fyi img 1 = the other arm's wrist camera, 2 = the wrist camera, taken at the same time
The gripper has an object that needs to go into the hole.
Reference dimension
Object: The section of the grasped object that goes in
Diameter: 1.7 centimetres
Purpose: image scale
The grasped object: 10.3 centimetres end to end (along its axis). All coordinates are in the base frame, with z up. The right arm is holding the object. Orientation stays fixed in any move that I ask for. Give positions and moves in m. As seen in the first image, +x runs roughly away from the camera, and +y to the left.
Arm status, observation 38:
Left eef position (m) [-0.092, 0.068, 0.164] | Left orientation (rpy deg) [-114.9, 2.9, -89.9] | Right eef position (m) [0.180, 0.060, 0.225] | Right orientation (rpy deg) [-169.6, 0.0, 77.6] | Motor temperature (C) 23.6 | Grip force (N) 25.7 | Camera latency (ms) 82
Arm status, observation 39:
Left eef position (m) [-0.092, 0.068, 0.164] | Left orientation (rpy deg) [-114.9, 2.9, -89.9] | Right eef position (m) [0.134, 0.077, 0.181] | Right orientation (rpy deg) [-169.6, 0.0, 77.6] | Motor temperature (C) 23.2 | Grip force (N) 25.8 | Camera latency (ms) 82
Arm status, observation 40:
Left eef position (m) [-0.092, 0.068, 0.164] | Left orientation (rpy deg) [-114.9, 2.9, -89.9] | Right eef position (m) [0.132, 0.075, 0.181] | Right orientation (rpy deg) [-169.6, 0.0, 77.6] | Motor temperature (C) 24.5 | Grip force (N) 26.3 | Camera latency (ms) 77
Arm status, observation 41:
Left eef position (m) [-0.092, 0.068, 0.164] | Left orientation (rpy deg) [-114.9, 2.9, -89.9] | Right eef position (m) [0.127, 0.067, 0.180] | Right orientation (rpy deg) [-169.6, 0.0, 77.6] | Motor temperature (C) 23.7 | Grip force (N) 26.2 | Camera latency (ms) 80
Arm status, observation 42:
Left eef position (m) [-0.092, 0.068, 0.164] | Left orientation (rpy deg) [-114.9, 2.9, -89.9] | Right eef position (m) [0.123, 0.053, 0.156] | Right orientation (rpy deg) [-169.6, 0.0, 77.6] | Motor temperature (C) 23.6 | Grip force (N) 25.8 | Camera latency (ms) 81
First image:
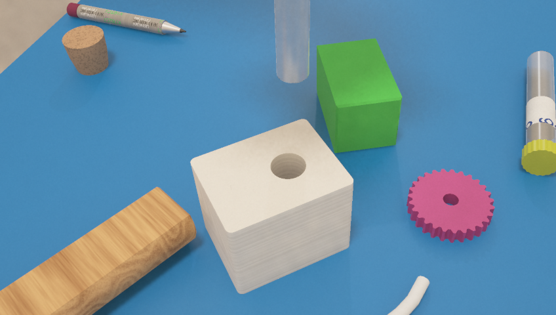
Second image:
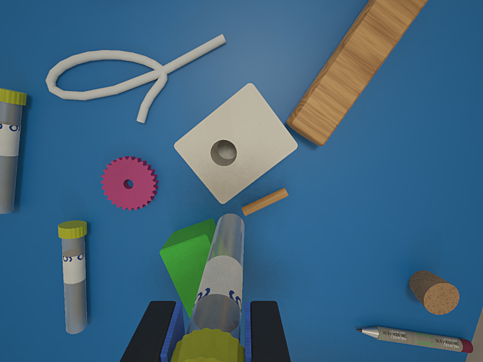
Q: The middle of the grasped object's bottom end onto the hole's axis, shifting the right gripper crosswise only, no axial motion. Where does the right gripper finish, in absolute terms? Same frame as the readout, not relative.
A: [0.080, 0.057, 0.156]
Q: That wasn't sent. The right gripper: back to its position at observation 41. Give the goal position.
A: [0.127, 0.067, 0.180]
